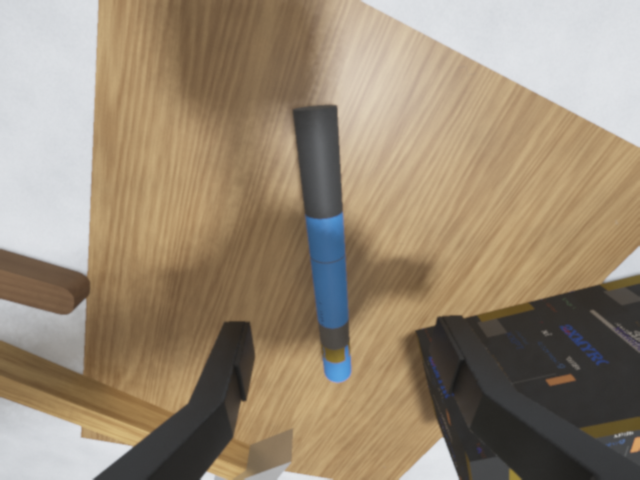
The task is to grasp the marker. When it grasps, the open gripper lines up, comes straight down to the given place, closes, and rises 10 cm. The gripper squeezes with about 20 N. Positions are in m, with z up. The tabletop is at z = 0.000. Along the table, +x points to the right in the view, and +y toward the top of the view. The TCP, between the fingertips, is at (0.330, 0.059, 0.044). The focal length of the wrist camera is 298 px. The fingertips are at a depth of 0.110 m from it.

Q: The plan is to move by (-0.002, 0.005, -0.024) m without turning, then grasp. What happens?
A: The fingers miss it, and close on air.

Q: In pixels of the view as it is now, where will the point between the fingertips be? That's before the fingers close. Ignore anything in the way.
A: (333, 284)

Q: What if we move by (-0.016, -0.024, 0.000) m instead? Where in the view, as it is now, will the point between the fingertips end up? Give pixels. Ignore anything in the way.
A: (300, 380)

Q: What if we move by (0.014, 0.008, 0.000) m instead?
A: (382, 319)

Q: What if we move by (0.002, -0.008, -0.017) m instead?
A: (343, 319)

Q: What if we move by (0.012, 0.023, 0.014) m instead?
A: (392, 313)
